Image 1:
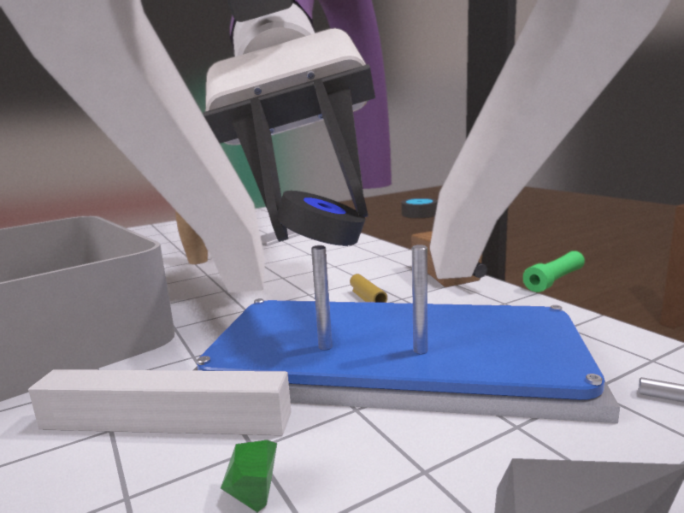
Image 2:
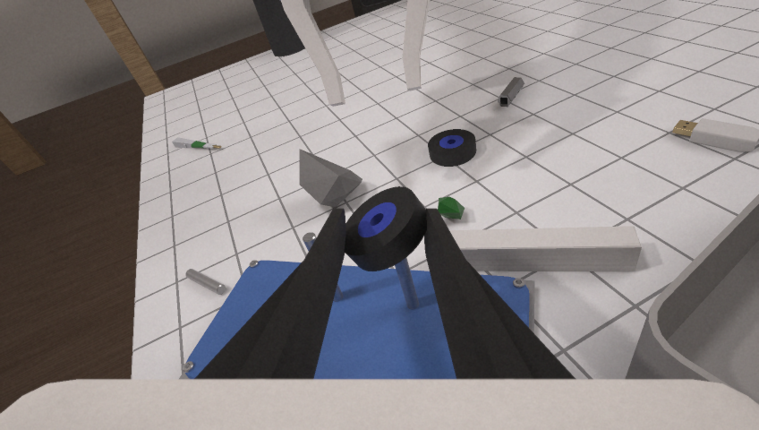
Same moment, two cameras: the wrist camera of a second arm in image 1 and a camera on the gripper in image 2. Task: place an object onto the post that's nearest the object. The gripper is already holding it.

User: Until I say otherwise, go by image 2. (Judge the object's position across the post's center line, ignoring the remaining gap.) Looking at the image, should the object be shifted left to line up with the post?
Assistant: No

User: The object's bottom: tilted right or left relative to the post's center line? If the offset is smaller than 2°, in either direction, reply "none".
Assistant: Right

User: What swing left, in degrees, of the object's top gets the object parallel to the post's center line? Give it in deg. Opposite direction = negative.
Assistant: -20

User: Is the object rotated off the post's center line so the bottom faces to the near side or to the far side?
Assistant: Near side

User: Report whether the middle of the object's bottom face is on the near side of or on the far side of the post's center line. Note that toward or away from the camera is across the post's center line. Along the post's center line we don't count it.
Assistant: Near side
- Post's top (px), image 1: [318, 246]
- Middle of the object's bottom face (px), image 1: [317, 229]
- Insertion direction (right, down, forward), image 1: [0.05, 0.96, 0.29]
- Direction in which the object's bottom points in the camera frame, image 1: [-0.31, 0.91, 0.29]
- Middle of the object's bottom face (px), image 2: [391, 236]
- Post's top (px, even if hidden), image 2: [394, 239]
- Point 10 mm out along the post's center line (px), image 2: [389, 224]
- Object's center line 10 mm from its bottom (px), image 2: [378, 221]
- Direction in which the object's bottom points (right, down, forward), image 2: [0.55, 0.65, 0.52]
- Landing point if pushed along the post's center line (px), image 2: [394, 247]
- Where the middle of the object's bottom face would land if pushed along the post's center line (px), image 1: [318, 244]

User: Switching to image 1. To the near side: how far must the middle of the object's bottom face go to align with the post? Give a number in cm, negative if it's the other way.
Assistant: 0.47

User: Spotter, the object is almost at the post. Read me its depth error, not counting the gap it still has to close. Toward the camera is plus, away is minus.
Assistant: -4.7 mm

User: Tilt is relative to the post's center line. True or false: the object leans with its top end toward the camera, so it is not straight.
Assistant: True

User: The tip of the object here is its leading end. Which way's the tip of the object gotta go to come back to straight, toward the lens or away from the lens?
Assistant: Toward
